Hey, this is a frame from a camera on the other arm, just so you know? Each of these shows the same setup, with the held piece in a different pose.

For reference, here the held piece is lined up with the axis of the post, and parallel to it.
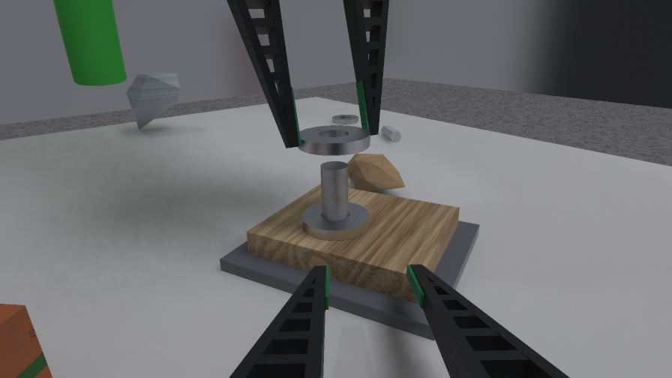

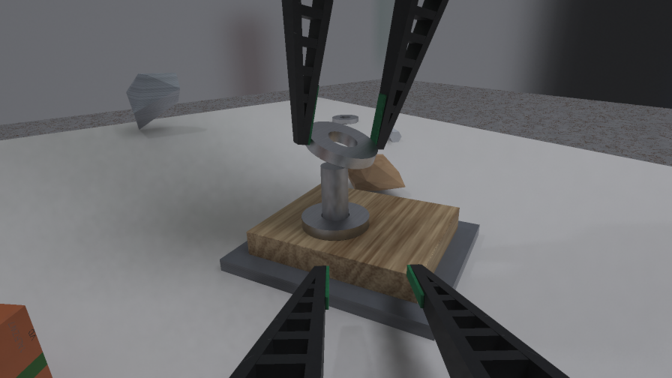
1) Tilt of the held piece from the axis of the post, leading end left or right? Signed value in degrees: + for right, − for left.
-18
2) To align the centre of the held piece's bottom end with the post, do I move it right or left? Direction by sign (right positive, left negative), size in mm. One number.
-2
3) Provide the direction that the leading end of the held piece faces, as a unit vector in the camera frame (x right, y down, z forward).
[-0.30, 0.81, 0.51]

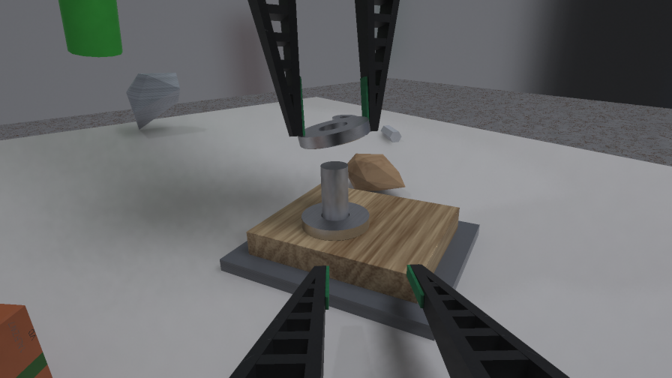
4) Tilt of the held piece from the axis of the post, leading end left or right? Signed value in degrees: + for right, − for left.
+11
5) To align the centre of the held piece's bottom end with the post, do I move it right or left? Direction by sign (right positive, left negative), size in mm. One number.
-1
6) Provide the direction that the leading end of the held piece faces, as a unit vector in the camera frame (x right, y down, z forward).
[0.22, 0.92, 0.33]

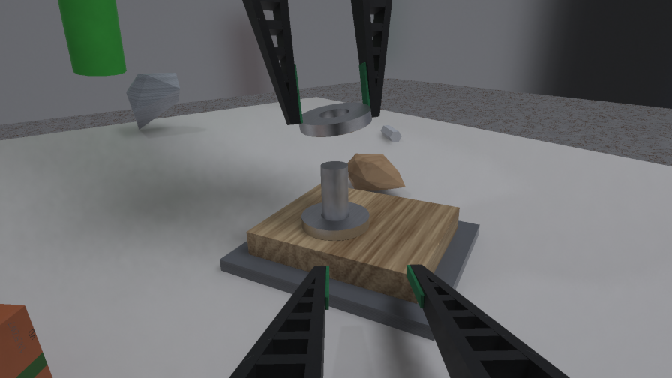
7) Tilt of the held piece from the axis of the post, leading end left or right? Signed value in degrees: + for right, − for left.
+8
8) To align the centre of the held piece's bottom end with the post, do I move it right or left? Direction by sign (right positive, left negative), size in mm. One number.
-1
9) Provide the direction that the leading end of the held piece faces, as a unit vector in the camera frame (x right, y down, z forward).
[0.15, 0.89, 0.44]

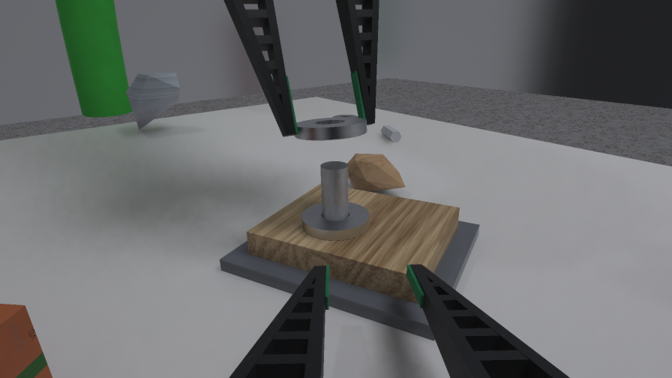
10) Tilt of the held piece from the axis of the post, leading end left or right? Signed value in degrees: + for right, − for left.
+2
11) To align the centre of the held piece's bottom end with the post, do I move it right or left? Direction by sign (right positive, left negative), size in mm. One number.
+1
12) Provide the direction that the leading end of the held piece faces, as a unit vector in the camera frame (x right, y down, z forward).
[0.06, 0.95, 0.29]
